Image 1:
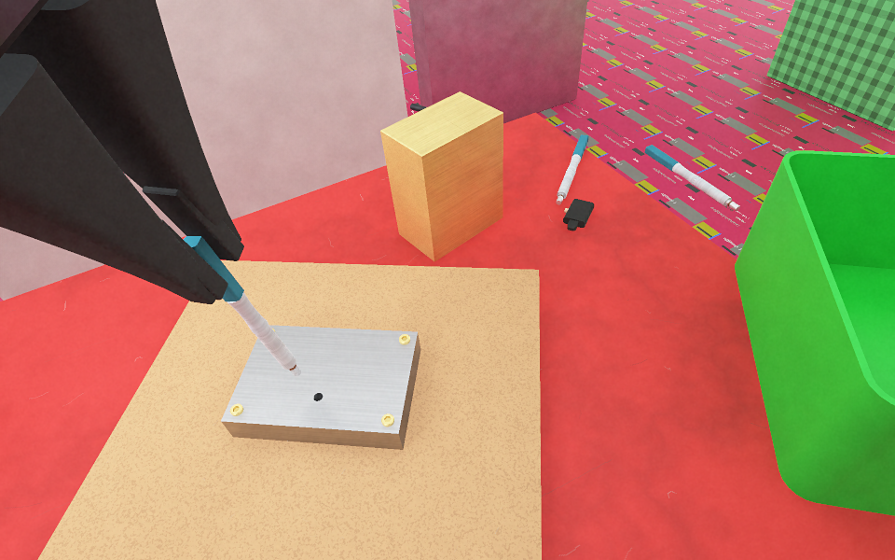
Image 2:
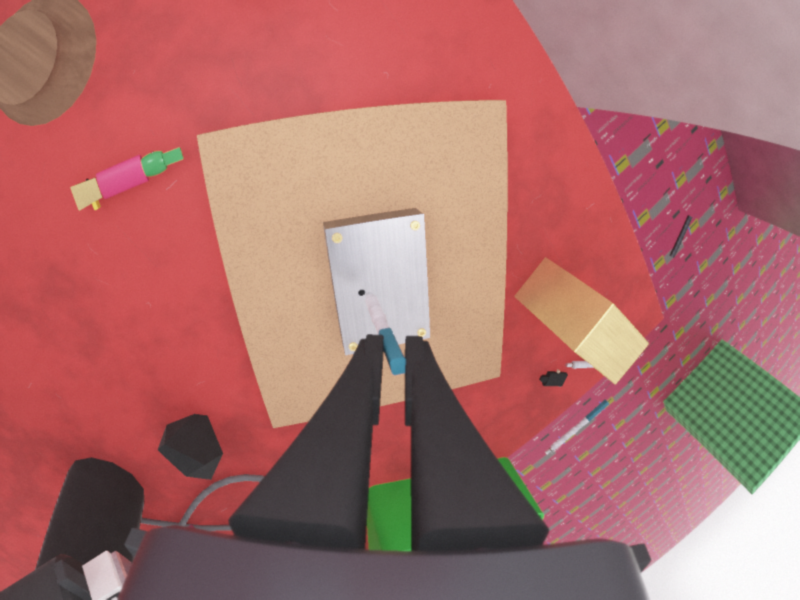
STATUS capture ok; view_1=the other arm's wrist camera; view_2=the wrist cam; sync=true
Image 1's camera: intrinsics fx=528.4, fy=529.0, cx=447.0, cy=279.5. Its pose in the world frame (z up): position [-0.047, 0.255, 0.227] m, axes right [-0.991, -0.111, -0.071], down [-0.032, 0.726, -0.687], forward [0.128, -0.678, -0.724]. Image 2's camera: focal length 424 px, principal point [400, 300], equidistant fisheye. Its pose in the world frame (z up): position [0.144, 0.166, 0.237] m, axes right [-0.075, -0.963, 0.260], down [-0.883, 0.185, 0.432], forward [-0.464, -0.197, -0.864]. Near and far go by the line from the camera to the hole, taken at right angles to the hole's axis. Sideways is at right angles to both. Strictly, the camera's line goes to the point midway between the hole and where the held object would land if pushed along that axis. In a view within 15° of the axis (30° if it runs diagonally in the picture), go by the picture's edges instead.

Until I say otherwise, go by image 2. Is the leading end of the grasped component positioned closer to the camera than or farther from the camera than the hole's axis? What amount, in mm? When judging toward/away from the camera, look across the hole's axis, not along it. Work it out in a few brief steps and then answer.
Image 2: leading end at [369, 295], hole at [361, 292]
Image 1: leading end at [297, 372], hole at [318, 396]
Let g be the gap along the axis, d the offset away from image 2's camera, and s the offset to the right in image 2
s ≈ 3.2 mm
In image 2 it looks 2.7 mm out along the axis: 0.45 g + 0.89 d - 0.01 s = 2.7
In image 1 it looks 13.2 mm out along the axis: 0.58 g - 0.3 d + 0.76 s = 13.2
Solving: g = 16.0 mm, d = -5.0 mm
Final answer: Closer, 5.0 mm
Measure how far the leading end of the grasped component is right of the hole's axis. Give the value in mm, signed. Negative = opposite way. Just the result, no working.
+3.2
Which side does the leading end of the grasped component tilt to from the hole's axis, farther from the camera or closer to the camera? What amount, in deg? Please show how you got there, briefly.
If it were straight, the grasped component would be seen about 28° from end-on
It's seen about 19° from end-on
Its rear end leans 28 - 19 = 9° closer to the camera, so its leading end points farther from the camera
Final answer: Farther, 9°
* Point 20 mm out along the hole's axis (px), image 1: [306, 371]
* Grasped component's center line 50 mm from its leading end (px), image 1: [239, 301]
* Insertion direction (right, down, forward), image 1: [0.07, 0.69, 0.72]
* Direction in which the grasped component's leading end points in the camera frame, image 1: [0.21, 0.64, 0.74]
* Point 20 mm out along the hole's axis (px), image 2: [368, 308]
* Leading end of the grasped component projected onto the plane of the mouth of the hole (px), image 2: [363, 283]
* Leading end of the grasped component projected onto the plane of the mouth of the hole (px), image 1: [307, 392]
